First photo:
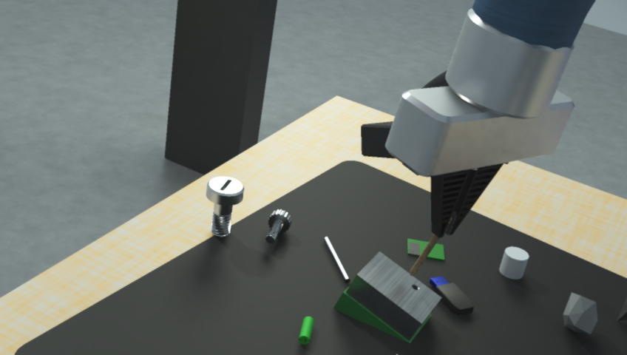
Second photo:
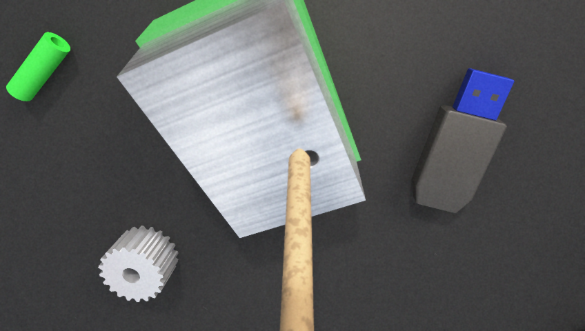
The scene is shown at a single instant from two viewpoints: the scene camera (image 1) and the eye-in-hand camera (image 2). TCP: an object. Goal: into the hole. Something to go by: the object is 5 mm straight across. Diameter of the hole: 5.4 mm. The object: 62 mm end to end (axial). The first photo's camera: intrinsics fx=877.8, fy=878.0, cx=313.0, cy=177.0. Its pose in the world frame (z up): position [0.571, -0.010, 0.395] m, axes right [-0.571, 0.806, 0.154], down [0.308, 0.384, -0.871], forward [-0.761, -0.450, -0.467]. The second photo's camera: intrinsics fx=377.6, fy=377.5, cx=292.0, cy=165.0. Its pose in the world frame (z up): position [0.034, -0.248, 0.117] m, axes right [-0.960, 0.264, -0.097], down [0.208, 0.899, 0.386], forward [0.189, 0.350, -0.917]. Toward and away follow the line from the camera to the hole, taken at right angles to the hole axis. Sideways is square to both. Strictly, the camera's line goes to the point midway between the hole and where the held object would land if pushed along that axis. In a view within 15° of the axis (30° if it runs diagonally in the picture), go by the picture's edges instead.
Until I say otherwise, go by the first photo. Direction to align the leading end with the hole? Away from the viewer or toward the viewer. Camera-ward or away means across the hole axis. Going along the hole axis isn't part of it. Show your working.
The first photo: leading end at [411, 274], hole at [415, 287]
The second photo: leading end at [299, 152], hole at [308, 159]
Let g be the gap along the axis, d the offset away from the first photo's camera, and s the offset to the right in the first photo
s ≈ -7.7 mm
In the first photo it looks 5.8 mm out along the axis: 0.81 g + 0.59 d = 5.8
In the second photo it looks -2.1 mm across the axis (right is positive): 0.93 d + 0.36 s = -2.1
Solving: g = 6.6 mm, d = 0.7 mm
Answer: toward

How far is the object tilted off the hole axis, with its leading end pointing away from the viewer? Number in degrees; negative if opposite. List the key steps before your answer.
If it were straight, the object would be seen about 54° from end-on
It's seen about 52° from end-on
Its rear end leans 54 - 52 = 2° toward the viewer, so its leading end points away from the viewer
Answer: 2
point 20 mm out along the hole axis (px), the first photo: [427, 269]
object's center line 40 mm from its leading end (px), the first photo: [435, 238]
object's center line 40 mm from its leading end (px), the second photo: [297, 307]
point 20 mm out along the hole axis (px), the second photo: [313, 214]
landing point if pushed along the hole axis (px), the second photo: [298, 136]
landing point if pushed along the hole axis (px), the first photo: [407, 280]

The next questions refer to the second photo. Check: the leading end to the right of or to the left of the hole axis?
left

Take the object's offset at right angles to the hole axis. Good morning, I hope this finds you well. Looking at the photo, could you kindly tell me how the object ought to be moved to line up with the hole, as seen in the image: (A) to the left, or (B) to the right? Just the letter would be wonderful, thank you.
B
